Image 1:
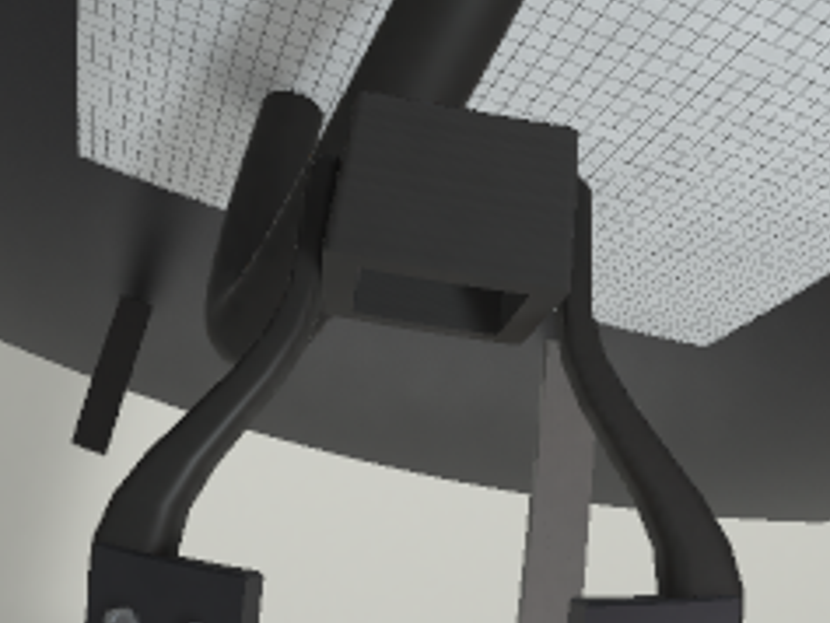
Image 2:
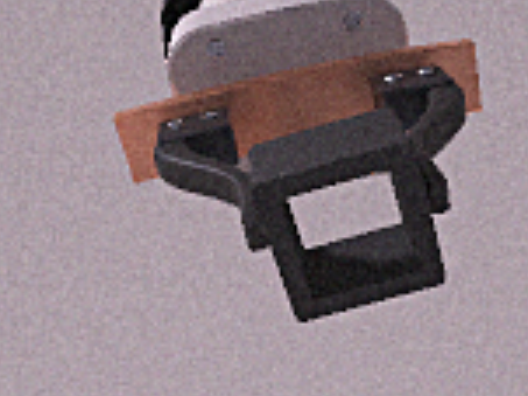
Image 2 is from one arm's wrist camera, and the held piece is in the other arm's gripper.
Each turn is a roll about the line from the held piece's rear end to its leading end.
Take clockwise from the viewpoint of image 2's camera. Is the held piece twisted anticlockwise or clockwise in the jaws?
Anticlockwise
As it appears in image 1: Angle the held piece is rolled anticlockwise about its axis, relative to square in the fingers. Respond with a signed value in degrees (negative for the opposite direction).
-6
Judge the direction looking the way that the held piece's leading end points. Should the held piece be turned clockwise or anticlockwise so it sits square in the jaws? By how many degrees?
6° anticlockwise
